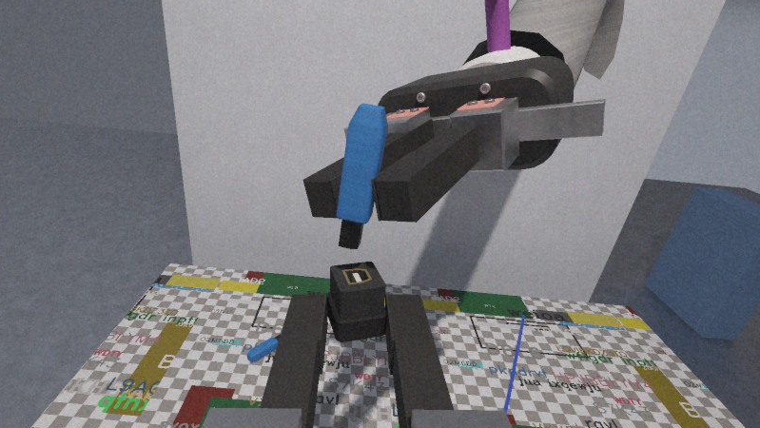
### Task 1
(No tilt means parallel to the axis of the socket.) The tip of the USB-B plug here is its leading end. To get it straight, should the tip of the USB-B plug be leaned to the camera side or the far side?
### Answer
Lean it 1.7° to the far side.
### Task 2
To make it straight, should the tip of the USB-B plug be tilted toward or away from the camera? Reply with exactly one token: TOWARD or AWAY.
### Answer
AWAY
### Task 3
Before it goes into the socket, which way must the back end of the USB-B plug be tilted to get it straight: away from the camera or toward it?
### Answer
The back end must be tilted 1.7° toward the camera.
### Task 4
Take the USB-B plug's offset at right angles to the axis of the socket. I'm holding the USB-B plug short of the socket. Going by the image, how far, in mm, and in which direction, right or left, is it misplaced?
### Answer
3 mm, left
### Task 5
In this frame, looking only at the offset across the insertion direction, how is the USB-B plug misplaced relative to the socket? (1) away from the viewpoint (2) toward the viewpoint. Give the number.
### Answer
1
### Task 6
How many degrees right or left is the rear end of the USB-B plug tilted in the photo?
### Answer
6.6° right.
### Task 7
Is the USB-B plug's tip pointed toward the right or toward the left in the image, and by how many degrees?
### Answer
Toward the left, 6.6°
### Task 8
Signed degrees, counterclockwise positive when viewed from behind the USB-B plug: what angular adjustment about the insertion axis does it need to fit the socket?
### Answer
+28.5
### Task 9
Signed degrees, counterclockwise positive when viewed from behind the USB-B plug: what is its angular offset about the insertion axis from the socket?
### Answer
-28.5
